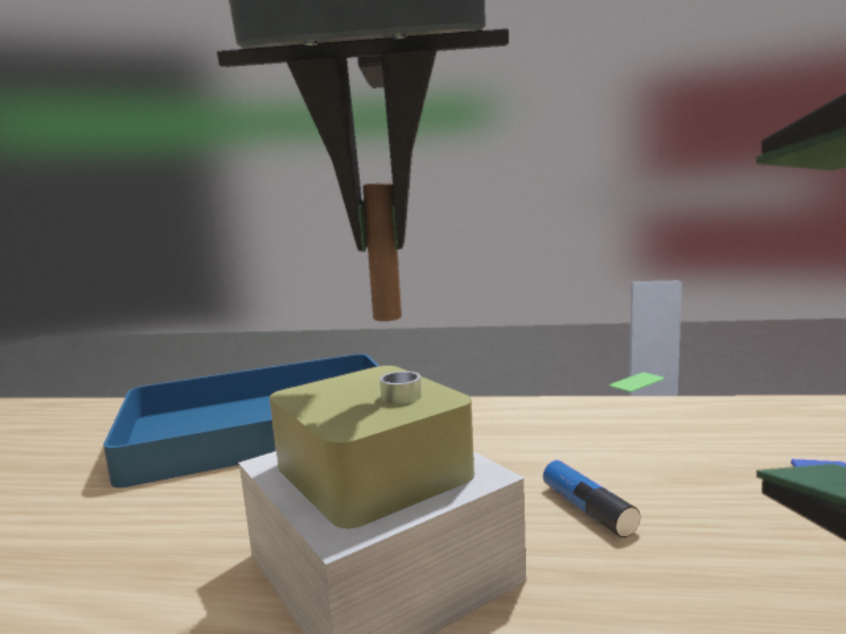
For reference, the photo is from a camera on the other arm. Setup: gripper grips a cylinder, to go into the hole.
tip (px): [387, 318]
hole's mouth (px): [400, 377]
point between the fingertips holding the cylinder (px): [382, 246]
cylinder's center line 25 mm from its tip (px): [383, 267]
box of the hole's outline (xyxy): [382, 372, 417, 383]
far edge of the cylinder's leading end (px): [387, 315]
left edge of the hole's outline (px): [382, 378]
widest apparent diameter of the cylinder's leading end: 26 px
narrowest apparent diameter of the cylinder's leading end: 5 px
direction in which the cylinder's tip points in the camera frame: [0.06, 0.98, 0.21]
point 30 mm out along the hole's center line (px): [395, 316]
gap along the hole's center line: 28.0 mm
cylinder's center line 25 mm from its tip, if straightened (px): [383, 267]
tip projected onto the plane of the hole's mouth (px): [391, 373]

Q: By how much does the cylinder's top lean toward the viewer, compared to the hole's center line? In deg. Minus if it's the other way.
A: 0.0

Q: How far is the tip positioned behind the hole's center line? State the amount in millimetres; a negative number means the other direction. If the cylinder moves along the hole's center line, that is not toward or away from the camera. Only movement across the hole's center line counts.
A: 7.1
